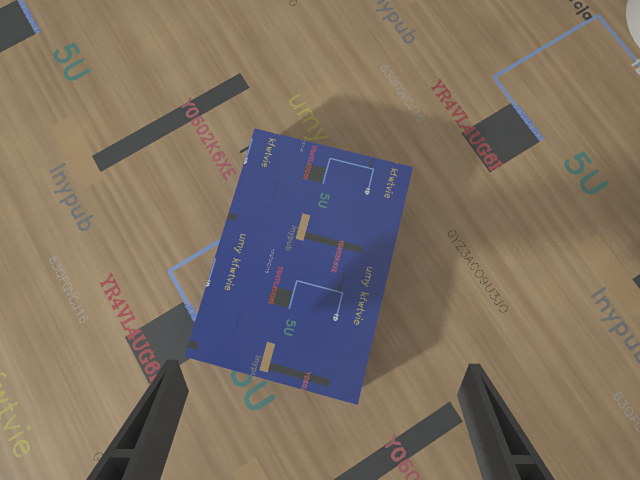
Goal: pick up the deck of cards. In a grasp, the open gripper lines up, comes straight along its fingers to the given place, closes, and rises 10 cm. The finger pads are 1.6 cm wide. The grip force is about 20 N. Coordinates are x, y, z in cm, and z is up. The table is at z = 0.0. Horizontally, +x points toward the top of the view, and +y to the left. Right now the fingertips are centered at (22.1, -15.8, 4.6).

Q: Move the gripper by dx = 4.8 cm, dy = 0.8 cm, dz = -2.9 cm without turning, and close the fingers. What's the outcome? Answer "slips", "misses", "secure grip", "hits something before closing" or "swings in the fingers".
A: secure grip

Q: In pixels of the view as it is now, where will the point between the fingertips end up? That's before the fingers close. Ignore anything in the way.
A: (303, 239)

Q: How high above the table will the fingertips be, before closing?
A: 1.7 cm

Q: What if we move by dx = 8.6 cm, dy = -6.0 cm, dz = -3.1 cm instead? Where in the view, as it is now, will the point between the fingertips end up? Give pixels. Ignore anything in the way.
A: (464, 149)

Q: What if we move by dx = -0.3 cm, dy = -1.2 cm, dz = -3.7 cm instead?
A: (352, 367)

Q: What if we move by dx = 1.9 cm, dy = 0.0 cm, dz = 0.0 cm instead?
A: (322, 314)

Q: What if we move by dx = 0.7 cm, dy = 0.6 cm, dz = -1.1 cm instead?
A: (304, 348)

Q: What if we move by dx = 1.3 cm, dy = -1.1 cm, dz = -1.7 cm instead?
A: (353, 330)
